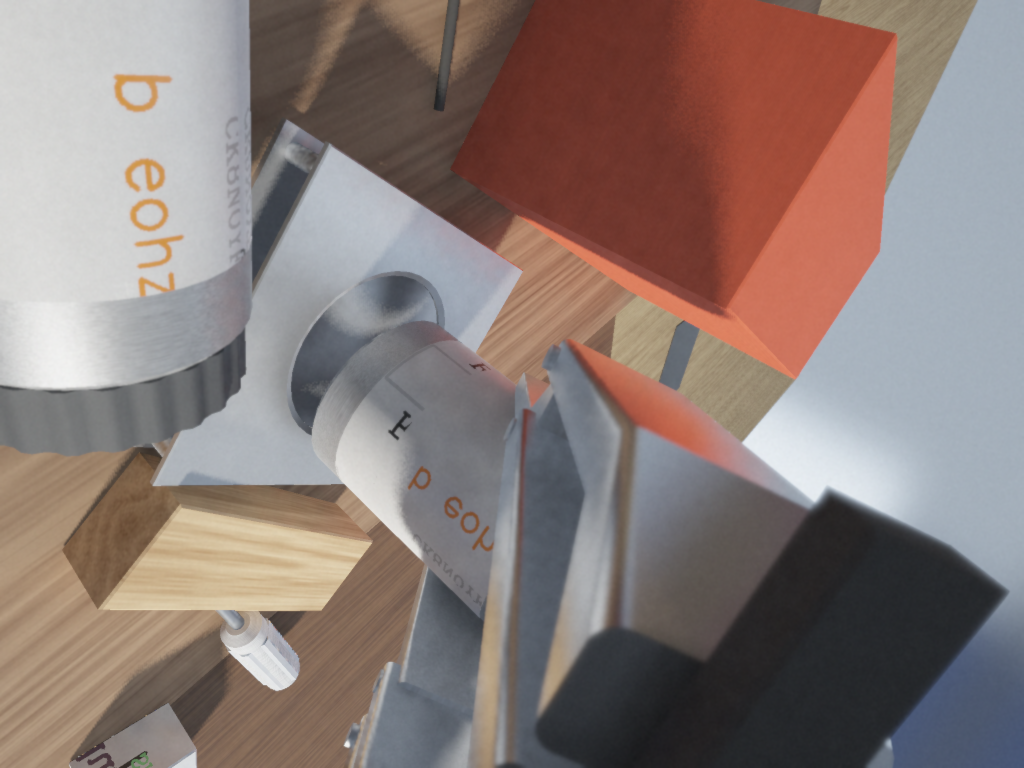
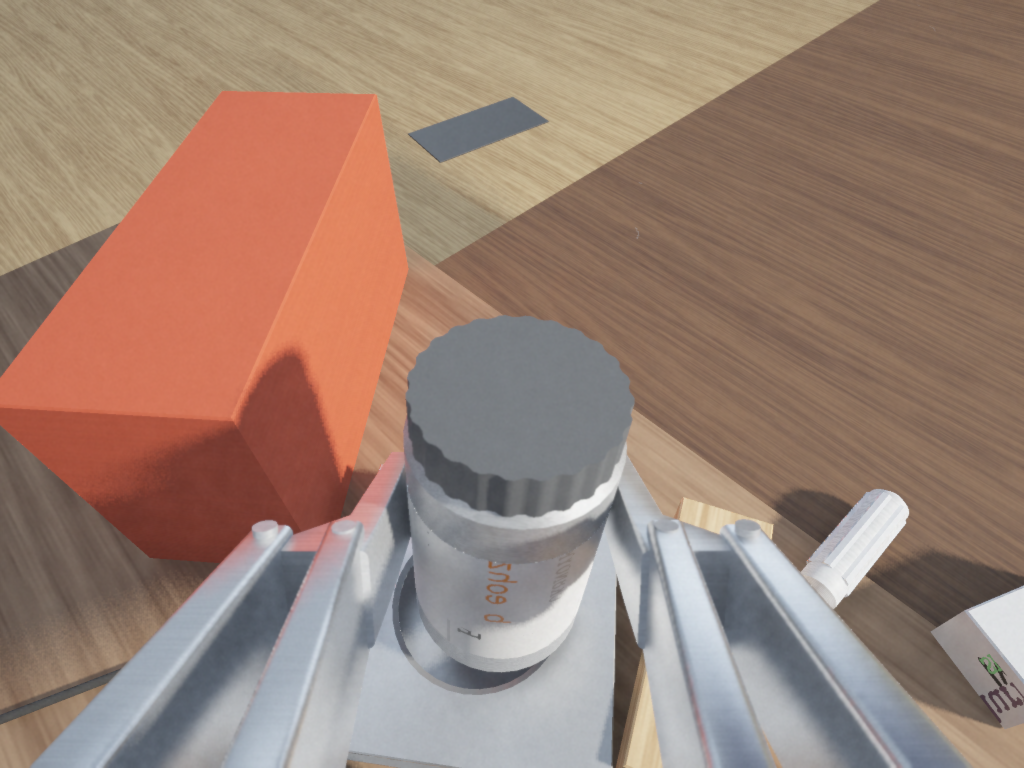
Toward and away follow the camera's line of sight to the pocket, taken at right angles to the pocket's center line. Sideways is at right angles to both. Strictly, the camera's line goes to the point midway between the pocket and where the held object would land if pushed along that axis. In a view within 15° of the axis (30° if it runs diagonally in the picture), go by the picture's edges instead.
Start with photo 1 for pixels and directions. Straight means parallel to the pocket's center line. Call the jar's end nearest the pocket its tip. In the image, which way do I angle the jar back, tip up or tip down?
Tip down

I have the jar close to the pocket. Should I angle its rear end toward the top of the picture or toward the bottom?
Top

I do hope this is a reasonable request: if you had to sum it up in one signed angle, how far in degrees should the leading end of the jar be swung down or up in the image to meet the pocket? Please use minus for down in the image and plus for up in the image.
-2°

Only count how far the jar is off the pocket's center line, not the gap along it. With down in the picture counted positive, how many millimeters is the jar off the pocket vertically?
5.5 mm

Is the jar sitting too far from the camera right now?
Yes

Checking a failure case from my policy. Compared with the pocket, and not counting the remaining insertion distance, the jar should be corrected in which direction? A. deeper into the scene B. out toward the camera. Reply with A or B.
B

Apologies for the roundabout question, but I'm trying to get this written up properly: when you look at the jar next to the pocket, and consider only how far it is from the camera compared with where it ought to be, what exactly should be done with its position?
Move it closer to the camera

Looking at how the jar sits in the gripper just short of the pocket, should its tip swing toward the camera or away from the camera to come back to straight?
Its tip should swing 7° away from the camera.

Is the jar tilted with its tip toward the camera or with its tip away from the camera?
It's tilted 7° with its tip toward the camera.
